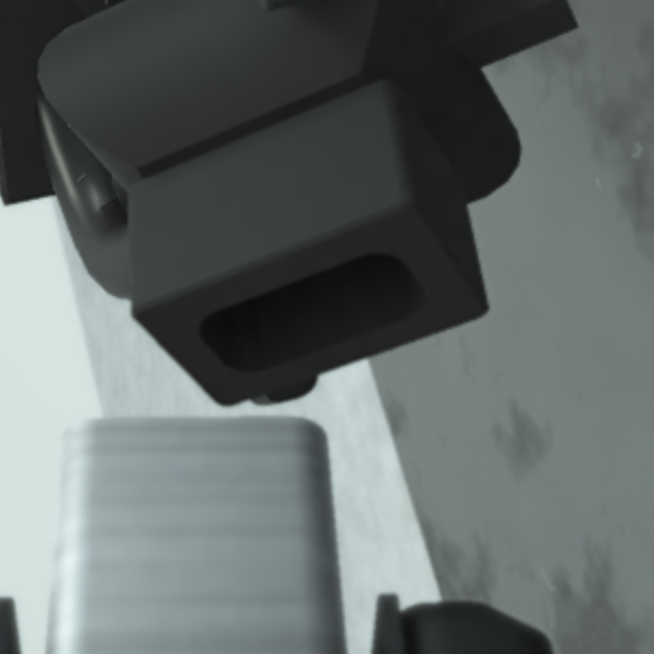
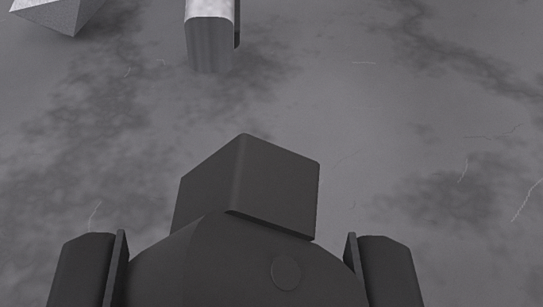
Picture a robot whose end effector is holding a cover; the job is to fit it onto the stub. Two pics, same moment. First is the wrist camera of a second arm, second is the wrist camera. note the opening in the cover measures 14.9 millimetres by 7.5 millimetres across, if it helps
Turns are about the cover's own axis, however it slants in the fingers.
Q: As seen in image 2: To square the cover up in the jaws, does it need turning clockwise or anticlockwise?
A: anticlockwise

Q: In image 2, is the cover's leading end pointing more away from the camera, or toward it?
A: away

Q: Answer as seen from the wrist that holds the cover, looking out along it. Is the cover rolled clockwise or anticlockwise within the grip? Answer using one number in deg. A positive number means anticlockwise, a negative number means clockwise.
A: -29

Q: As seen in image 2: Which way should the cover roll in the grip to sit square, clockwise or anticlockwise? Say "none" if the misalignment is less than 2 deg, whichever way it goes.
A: anticlockwise
